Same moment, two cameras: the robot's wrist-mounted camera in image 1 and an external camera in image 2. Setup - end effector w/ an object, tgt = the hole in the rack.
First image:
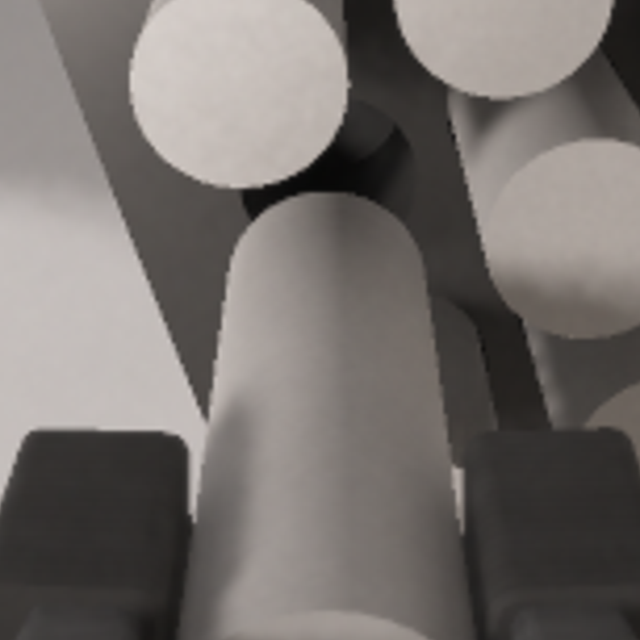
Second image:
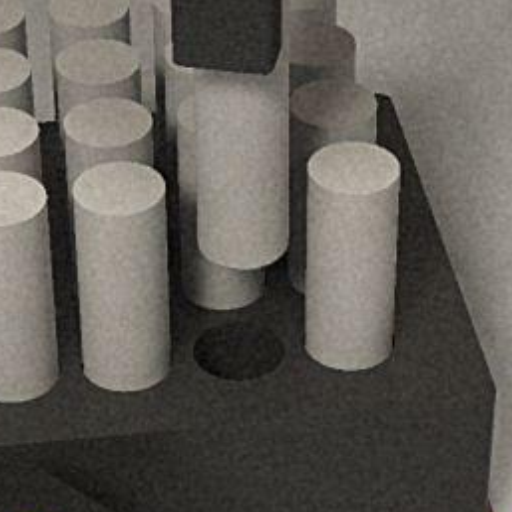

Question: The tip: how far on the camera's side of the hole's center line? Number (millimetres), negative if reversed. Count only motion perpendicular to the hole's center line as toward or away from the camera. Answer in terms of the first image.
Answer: -1
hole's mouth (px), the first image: (328, 180)
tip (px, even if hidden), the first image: (326, 279)
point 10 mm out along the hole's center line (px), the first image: (329, 212)
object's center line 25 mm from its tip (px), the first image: (326, 396)
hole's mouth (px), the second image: (238, 350)
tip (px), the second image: (242, 245)
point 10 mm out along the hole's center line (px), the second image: (238, 308)
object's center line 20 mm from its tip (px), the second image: (242, 153)
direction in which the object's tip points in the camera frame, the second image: [0.03, 0.82, 0.57]
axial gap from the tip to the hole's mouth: 25 mm
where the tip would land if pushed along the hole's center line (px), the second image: (243, 352)
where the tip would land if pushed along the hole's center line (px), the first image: (325, 190)
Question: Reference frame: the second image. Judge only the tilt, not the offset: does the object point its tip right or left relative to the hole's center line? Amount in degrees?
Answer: 0 degrees
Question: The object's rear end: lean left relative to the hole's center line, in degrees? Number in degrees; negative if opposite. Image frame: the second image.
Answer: 0
